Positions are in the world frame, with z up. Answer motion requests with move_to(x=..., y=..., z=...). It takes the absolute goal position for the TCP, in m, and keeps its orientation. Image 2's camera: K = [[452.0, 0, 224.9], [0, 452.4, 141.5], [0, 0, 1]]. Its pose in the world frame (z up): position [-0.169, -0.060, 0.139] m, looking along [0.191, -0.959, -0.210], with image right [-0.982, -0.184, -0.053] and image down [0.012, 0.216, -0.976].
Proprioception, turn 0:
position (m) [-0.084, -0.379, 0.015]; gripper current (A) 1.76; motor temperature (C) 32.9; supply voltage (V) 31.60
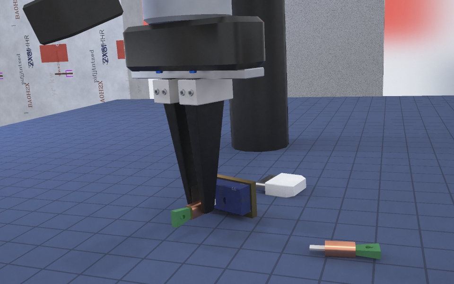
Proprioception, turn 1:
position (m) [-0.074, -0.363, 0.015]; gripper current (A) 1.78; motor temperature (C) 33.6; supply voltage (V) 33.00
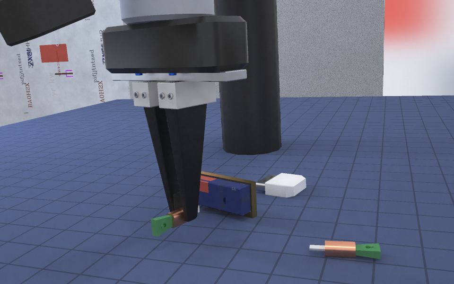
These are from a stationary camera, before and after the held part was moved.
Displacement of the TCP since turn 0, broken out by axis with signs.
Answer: [0.010, 0.016, 0.000]
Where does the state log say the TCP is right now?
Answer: [-0.074, -0.363, 0.015]
